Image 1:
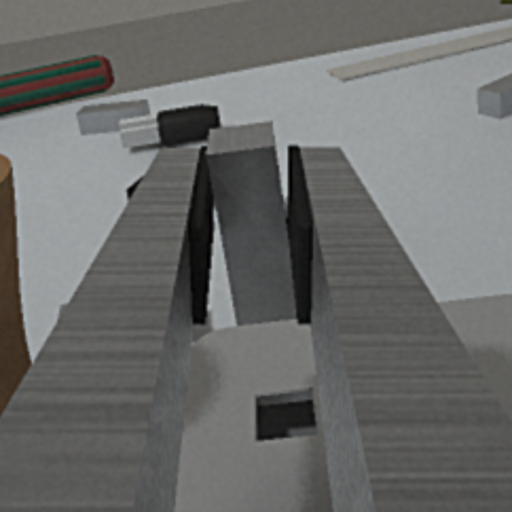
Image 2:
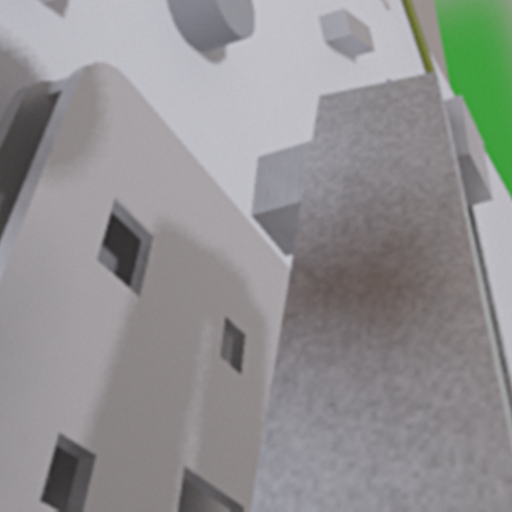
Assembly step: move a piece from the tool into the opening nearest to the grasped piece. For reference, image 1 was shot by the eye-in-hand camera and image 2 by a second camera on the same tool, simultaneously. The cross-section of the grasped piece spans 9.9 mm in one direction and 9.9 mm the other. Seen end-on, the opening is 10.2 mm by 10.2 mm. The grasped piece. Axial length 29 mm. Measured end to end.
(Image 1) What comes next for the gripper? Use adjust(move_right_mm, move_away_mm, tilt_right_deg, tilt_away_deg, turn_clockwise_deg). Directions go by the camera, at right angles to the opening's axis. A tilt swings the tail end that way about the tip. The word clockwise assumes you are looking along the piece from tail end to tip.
adjust(0.0, 0.0, 0, 0, 0)

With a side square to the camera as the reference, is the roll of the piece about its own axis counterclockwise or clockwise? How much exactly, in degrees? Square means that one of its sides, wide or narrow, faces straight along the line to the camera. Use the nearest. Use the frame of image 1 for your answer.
clockwise, 4°
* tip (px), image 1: (267, 303)
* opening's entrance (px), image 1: (284, 413)
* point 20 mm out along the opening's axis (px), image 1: (269, 316)
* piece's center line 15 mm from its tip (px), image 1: (254, 221)
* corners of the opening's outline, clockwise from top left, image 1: (255, 395), (311, 388), (317, 433), (256, 439)
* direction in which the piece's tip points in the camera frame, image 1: [0.15, 0.94, 0.31]
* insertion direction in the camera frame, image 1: [0.15, 0.94, 0.31]
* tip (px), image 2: (271, 206)
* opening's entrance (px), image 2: (129, 246)
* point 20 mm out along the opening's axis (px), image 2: (255, 211)
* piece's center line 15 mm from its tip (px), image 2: (373, 176)
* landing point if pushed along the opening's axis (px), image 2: (129, 246)
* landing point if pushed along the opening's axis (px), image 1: (285, 413)
